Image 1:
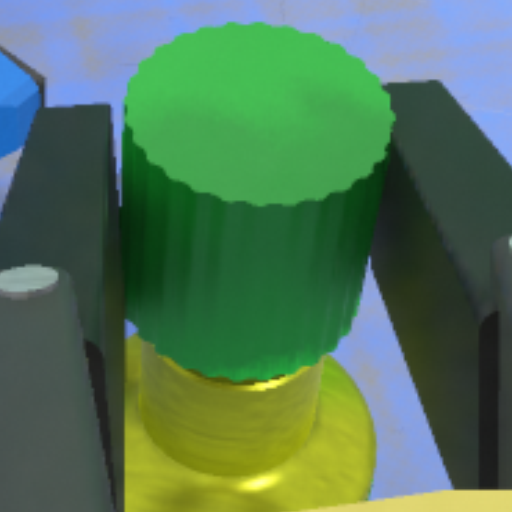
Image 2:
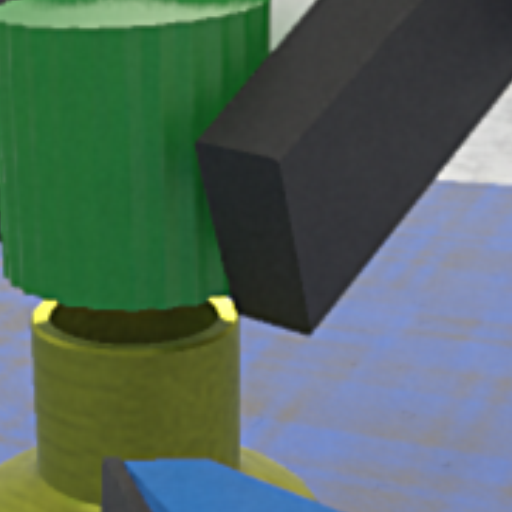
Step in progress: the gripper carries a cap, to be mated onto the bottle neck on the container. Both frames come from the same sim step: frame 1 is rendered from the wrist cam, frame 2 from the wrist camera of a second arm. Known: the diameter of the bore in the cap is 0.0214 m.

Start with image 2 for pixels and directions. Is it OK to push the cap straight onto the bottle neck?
Yes. It's lined up and straight, so guide it straight on.
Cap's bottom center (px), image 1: [238, 284]
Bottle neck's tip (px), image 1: [236, 313]
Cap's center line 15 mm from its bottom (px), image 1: [250, 183]
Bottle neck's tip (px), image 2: [133, 313]
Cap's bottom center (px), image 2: [135, 264]
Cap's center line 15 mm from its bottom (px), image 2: [130, 111]
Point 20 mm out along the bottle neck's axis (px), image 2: [127, 110]
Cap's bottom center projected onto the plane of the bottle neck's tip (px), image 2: [136, 313]
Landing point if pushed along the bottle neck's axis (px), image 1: [234, 315]

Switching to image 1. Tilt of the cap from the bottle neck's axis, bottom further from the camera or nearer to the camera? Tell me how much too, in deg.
0 deg
